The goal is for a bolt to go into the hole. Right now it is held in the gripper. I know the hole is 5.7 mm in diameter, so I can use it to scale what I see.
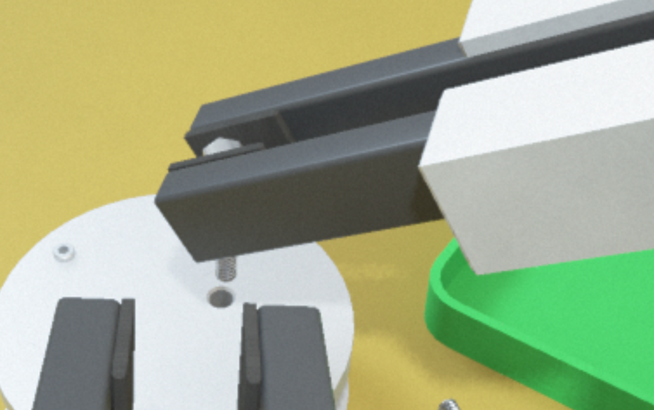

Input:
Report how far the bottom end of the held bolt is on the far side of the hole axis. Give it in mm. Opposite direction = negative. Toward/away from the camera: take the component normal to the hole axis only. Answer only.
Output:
-2.6
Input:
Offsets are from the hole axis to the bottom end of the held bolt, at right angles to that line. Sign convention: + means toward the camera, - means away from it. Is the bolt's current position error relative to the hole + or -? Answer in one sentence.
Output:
The error is +.
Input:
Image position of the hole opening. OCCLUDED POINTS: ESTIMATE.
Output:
(221, 297)
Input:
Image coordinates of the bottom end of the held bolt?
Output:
(226, 275)
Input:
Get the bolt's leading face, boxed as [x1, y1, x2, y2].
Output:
[215, 266, 237, 283]
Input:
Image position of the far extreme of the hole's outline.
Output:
(220, 288)
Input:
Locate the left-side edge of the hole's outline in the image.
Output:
(208, 297)
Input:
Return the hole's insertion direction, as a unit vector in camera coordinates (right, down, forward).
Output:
[0.03, 0.65, 0.76]
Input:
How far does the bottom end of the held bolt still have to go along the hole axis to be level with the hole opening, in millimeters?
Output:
10.3 mm
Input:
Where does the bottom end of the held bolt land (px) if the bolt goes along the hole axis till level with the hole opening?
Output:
(227, 305)
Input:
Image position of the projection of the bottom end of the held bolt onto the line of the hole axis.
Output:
(219, 266)
